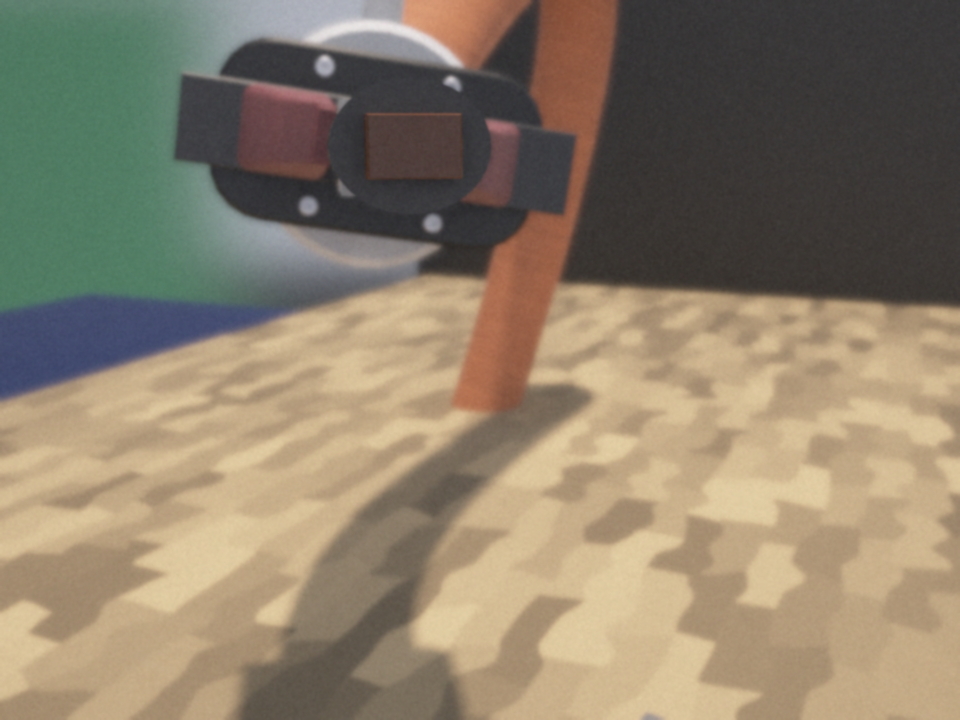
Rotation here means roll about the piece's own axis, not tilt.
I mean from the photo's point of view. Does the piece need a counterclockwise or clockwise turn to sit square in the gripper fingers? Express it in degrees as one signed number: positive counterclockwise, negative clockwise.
-8.8
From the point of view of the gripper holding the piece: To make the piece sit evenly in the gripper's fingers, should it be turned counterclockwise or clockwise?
counterclockwise
